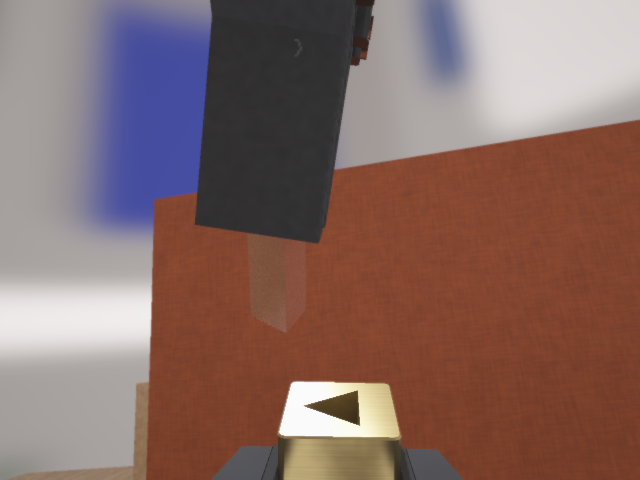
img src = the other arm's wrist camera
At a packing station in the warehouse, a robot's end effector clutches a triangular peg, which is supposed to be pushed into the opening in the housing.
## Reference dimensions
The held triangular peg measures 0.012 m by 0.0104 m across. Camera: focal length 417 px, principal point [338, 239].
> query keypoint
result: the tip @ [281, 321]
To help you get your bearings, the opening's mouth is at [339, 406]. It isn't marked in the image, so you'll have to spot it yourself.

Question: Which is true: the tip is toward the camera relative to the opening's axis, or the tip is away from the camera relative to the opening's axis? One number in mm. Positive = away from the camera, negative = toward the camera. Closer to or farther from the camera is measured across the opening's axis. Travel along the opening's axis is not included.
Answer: -1.7
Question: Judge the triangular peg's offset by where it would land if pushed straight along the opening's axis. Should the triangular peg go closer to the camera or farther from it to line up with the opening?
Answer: Farther
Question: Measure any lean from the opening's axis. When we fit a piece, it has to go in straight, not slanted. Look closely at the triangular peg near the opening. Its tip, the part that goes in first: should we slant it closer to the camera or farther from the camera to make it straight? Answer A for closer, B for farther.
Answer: A
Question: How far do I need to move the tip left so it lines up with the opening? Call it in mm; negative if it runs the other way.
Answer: -12.7
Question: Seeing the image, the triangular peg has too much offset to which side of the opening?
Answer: The left
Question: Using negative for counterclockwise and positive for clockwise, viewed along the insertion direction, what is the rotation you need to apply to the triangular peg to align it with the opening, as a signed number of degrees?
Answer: -14°
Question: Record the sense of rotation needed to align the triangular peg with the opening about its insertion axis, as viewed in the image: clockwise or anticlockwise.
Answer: anticlockwise
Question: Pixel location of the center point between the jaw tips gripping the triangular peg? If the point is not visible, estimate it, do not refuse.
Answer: [271, 224]
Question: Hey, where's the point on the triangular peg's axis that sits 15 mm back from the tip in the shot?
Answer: [279, 252]
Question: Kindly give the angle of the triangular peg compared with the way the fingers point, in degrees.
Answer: 10 degrees
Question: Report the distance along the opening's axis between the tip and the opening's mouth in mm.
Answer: 20.5 mm
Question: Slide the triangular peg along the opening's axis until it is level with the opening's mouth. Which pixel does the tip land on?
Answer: [282, 412]
